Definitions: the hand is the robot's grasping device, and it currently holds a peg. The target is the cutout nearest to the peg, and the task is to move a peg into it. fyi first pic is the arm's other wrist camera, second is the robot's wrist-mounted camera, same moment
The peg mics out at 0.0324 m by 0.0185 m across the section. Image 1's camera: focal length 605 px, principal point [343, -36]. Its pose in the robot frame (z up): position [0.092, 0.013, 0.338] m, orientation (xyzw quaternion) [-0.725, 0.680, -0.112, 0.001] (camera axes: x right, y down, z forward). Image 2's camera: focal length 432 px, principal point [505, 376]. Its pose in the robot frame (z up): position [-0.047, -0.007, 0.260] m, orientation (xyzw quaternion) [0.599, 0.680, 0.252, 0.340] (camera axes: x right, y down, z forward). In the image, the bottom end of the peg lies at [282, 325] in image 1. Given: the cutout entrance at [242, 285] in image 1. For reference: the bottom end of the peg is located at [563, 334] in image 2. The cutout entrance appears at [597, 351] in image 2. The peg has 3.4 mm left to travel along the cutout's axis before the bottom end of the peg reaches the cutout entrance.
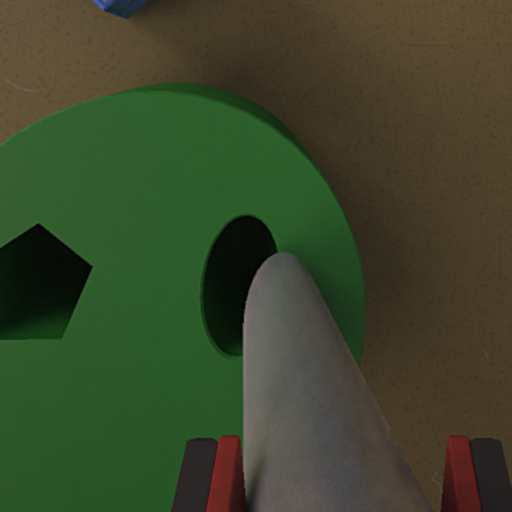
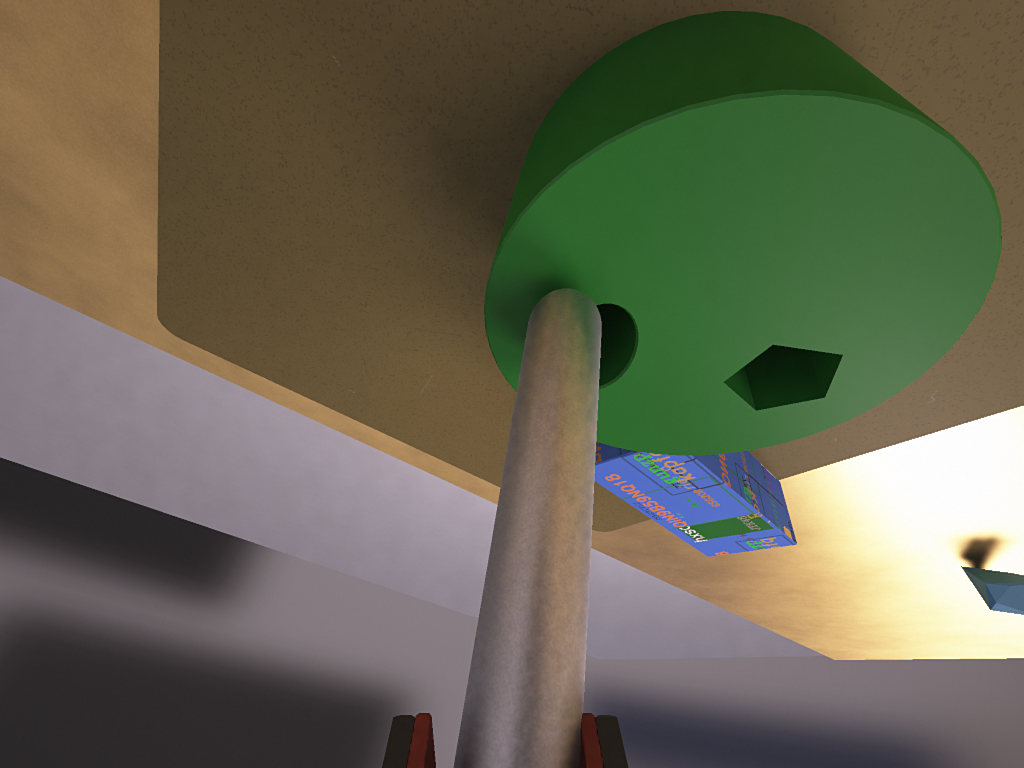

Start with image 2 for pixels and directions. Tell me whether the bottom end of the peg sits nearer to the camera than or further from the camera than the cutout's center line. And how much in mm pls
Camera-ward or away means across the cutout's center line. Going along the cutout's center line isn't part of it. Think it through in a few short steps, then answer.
Image 2: tip at [563, 334], cutout at [597, 351]
Image 1: tip at [282, 325], cutout at [242, 285]
Let g be the gap along the axis, d the offset away from image 2's camera, and s the offset to the right in image 2
s ≈ -9.0 mm
In image 2 it looks -4.3 mm out along the axis: 0.71 g + 0.7 d + 0.04 s = -4.3
In image 1 it looks 9.1 mm out along the axis: 0.32 g - 0.94 d + 0.06 s = 9.1
Solving: g = 3.4 mm, d = -9.1 mm
So: 9.1 mm nearer
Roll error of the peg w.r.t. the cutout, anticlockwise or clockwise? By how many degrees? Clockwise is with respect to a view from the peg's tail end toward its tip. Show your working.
Across its tip, its midline runs from [527, 330] to [599, 337]
Matched to the cutout, that would run from [527, 328] to [599, 339]
So it's rolled about 3° anticlockwise
So: 3° anticlockwise
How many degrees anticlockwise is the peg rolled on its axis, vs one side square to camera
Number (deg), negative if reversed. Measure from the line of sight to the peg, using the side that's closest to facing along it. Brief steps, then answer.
Across its tip, its midline runs from [527, 330] to [599, 337]
Square to the camera, that would run from [527, 330] to [600, 337]
So it's rolled about 1° clockwise
So: -1
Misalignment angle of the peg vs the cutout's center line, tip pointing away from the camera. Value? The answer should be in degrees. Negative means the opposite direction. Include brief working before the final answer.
If it were straight, the peg would be seen about 43° from end-on
It's seen about 51° from end-on
Its tail end leans 51 - 43 = 8° further from the camera, so its tip points nearer to the camera
So: -8
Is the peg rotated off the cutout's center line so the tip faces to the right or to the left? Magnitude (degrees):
0°
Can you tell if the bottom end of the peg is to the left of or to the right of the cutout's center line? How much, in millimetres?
9.0 mm left
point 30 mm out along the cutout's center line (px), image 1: [241, 340]
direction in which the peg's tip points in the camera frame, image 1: [-0.16, 0.28, 0.95]
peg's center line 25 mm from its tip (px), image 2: [554, 420]
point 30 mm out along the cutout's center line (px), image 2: [594, 445]
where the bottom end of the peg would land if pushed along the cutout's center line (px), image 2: [564, 324]
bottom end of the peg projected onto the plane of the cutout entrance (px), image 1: [281, 319]
